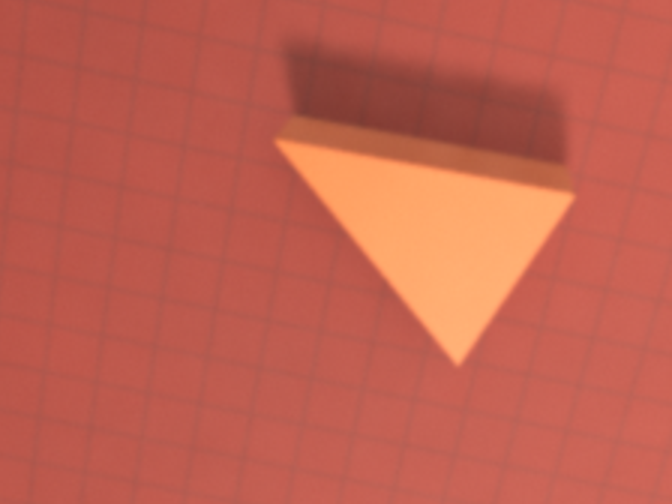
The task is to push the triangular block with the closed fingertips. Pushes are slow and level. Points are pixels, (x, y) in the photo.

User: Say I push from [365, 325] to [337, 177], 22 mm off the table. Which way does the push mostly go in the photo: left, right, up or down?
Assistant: up

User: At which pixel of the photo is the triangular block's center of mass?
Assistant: [439, 219]

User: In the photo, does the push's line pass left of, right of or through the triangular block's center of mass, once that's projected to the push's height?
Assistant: Left of it

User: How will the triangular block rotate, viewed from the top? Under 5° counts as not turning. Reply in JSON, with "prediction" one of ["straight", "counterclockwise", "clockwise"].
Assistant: {"prediction": "clockwise"}
